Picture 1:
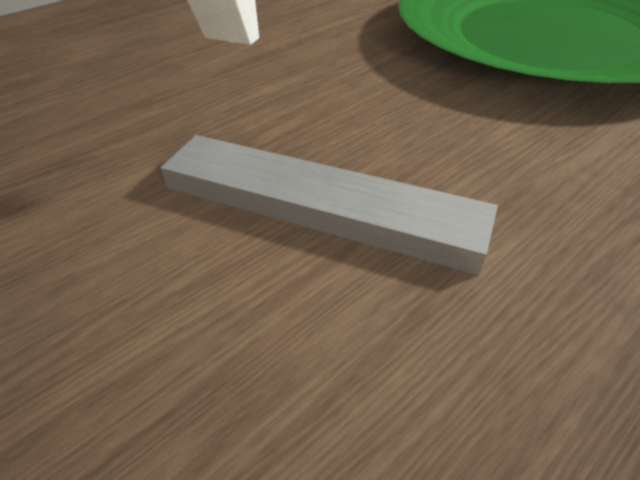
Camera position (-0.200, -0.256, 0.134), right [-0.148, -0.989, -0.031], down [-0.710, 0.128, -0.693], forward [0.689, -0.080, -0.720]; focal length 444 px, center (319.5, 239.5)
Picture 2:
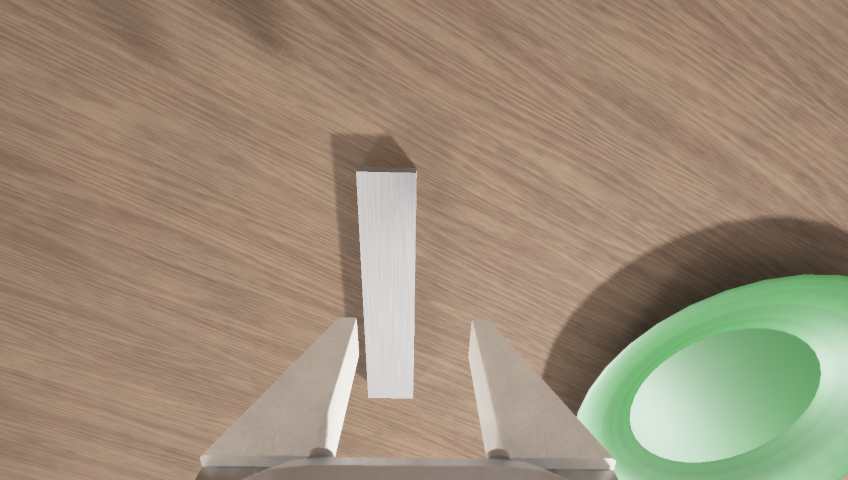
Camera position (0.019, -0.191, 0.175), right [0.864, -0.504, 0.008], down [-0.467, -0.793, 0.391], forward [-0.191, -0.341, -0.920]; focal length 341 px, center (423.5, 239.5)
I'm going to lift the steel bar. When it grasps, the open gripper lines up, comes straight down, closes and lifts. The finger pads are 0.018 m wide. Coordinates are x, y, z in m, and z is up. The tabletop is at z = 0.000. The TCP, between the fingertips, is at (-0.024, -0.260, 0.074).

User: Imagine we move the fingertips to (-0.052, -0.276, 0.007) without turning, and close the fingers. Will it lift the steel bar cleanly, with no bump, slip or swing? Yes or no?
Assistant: Yes

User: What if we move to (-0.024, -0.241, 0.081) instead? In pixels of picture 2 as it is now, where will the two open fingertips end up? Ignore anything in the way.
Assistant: (319, 309) and (445, 311)

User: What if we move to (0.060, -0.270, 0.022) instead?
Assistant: (538, 204) and (625, 205)

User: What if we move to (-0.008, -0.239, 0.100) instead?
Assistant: (347, 319) and (503, 321)

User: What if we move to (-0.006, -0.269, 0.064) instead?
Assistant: (414, 316) and (518, 318)

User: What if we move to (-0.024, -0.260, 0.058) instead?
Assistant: (364, 310) and (464, 312)

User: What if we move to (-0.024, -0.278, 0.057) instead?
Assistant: (388, 340) and (484, 341)

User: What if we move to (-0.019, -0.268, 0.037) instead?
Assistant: (390, 291) and (477, 293)

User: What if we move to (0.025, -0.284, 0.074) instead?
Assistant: (508, 324) and (621, 326)
